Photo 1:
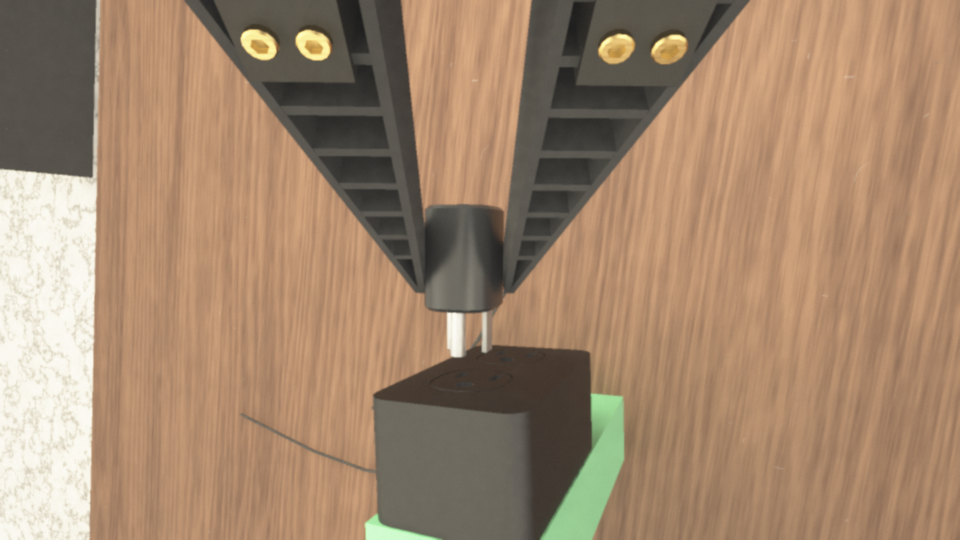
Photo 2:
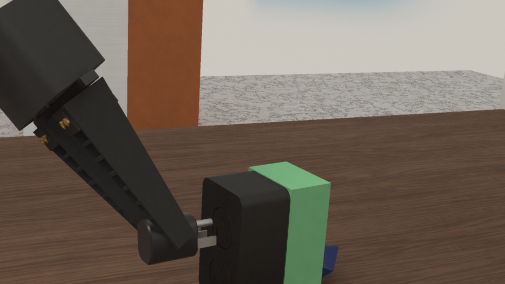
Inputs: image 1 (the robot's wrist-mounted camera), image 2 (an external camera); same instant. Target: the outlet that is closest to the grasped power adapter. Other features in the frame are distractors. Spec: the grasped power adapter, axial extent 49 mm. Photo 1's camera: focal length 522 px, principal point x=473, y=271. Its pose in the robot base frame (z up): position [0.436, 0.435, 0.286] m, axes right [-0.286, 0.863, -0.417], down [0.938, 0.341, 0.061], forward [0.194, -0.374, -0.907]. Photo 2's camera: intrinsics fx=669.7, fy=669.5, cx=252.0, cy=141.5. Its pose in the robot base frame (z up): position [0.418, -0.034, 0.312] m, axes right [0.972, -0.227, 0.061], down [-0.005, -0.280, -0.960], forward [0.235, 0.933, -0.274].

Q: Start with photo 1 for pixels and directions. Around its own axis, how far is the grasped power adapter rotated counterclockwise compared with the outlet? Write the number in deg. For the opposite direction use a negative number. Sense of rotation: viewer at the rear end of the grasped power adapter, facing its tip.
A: +5

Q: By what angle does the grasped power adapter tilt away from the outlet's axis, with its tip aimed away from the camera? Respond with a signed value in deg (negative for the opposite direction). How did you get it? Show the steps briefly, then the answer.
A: If it were straight, the grasped power adapter would be seen about 78° from end-on
It's seen about 77° from end-on
Its rear end leans 78 - 77 = 1° towards the camera, so its tip points away from the camera
So: +1

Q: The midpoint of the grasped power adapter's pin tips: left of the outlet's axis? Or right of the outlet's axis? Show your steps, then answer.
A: Tip at x=464, y=353, outlet at x=471, y=379
Gap along the axis ≈ 9.3 mm
Pushed straight in, it lands at x=465, y=380
Its miss has a component of 6.4 px left
Scale that way ≈ 2.96 px/mm
Offset = 6.4 / 2.96 = 2.2 mm
So: left

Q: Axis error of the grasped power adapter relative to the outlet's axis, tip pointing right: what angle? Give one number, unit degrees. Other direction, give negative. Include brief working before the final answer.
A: Tip at x=464, y=353
30 mm back along its center line: x=464, y=263
If it were straight, that would be at x=461, y=263
The difference has a component of 3.3 px right
At about 3.0 px/mm, that's 3.3 / 3.0 = 1.1 mm
Its rear end leans asin(1.1 / 30) = 2° that way, so its tip points left
So: -2
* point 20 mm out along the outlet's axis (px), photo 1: x=469, y=321
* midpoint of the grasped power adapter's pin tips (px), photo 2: x=211, y=230
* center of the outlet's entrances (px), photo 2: x=222, y=228
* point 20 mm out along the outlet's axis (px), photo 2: x=196, y=233
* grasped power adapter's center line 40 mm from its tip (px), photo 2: x=156, y=240
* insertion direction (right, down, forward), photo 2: [0.83, -0.10, 0.54]
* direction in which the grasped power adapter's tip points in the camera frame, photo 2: [0.85, -0.10, 0.51]
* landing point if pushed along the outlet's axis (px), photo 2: x=223, y=227

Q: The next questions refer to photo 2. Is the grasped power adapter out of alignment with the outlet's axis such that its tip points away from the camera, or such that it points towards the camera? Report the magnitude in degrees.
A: towards, 2 degrees

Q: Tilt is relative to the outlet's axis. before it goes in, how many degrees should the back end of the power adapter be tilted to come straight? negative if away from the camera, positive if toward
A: +2°
